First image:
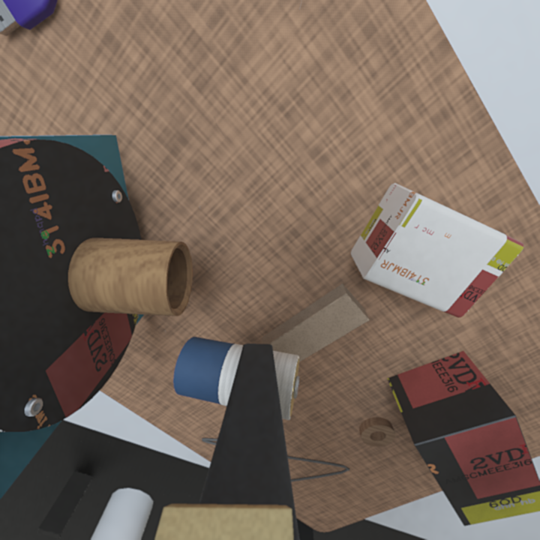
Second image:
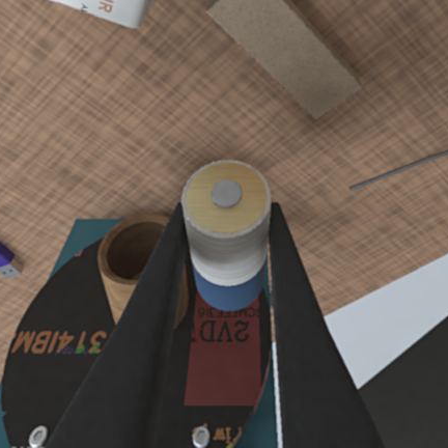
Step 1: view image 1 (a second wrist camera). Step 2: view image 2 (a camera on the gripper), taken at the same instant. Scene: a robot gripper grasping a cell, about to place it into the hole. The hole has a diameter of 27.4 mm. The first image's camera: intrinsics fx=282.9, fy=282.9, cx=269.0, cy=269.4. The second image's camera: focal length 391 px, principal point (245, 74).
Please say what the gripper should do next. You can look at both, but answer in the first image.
Tilt the cell's back end 6 degrees up in the image and 8 degrees away from the camera, pivoting on its tip. Move the cell 38 mm up in the image and 11 mm toward the camera. Then guide it straight in.
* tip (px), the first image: (187, 364)
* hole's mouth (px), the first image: (181, 278)
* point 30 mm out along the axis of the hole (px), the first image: (247, 281)
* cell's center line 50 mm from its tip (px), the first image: (294, 386)
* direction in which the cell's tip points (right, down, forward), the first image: [-0.97, -0.12, 0.19]
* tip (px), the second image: (230, 272)
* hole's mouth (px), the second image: (140, 245)
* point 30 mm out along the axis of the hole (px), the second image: (130, 192)
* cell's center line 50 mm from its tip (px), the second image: (226, 194)
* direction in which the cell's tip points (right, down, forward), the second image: [0.00, 0.77, 0.63]
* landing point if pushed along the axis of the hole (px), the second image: (230, 279)
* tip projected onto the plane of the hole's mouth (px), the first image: (179, 364)

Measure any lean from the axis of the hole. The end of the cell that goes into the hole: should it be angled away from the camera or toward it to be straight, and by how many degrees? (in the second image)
Toward the camera, 10°

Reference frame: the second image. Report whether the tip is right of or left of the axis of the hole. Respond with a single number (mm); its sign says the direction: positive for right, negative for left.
33

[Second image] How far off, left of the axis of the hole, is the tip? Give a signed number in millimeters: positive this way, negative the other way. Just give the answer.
-33

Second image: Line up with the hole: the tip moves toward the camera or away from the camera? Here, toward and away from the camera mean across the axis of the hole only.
away

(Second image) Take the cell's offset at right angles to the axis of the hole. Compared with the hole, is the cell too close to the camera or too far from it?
Too close
